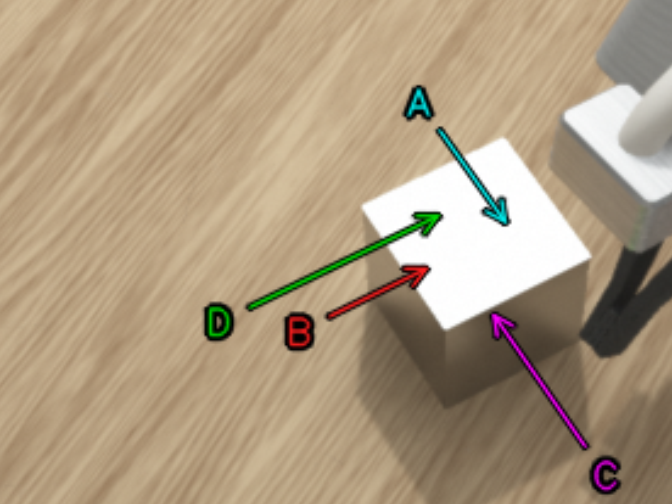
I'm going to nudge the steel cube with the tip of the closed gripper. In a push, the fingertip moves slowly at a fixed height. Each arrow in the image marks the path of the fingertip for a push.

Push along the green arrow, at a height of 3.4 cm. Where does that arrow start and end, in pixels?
From [249, 307] to [437, 216]

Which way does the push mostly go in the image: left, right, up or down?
right

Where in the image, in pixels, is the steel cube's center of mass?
[474, 275]

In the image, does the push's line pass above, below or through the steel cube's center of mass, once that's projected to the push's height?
Above it

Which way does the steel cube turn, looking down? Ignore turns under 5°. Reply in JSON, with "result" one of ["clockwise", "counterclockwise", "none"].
{"result": "clockwise"}
